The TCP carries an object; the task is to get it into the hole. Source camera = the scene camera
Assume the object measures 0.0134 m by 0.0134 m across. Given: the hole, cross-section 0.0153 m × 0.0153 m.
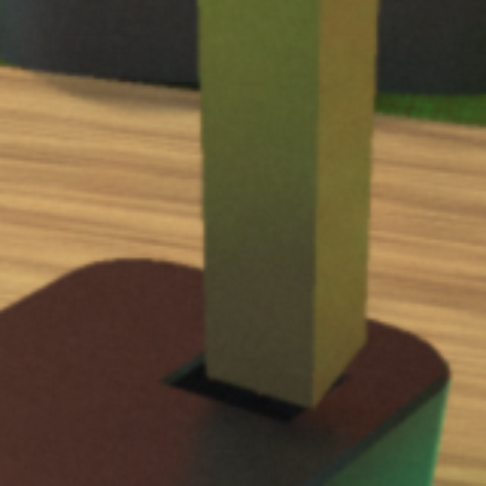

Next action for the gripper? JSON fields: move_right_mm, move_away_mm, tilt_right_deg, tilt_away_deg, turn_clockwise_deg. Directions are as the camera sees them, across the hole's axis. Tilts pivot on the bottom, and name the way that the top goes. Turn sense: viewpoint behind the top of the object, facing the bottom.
{"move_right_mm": -3.3, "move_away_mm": 2.1, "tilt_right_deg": 6, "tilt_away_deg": 15, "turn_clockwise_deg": 1}
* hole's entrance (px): (254, 379)
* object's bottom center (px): (286, 362)
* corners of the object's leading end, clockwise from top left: (262, 318), (357, 347), (310, 408), (213, 378)
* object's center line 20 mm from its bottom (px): (287, 215)
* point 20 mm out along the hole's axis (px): (276, 214)
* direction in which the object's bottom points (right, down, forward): [0.06, 0.69, 0.72]
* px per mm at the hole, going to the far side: 3.5
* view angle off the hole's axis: 66 degrees
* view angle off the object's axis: 52 degrees
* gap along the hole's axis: 3 mm
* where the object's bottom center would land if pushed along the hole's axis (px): (282, 390)
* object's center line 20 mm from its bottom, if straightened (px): (309, 194)
